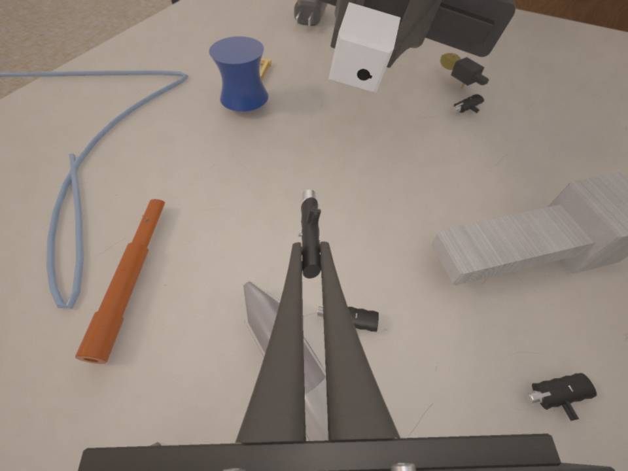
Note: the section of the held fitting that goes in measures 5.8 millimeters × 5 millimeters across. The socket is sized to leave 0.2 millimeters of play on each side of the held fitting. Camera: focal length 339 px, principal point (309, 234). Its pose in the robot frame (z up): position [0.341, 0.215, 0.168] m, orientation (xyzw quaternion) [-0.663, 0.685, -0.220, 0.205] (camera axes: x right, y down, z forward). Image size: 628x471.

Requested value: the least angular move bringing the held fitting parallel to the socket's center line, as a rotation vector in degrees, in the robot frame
[1, -5, -16]

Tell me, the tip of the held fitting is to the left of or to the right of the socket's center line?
left

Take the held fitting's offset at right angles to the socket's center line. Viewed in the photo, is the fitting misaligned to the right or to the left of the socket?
Left

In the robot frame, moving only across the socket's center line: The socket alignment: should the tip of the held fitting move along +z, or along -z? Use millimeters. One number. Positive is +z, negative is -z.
9.6

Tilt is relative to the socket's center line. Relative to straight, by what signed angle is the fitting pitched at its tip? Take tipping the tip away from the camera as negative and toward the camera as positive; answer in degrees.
-7°

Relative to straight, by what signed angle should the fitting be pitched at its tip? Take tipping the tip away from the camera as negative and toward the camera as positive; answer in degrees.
+7°

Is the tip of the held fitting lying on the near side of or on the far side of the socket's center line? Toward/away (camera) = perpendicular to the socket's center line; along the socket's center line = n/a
far side

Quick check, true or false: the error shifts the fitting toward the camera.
False

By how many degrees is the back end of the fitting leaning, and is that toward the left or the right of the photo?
15°, toward the right.

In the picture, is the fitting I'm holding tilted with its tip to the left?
Yes

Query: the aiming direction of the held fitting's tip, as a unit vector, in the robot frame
[1.00, -0.01, 0.06]

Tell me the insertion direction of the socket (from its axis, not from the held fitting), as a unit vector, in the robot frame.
[0.95, -0.28, 0.14]
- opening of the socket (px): (363, 74)
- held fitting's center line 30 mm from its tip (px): (311, 270)
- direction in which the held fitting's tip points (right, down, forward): [-0.03, -0.85, 0.52]
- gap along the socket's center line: 52.7 mm
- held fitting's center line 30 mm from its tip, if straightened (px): (285, 271)
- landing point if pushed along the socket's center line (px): (339, 91)
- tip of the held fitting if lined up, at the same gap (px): (334, 182)
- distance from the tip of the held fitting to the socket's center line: 13.2 mm
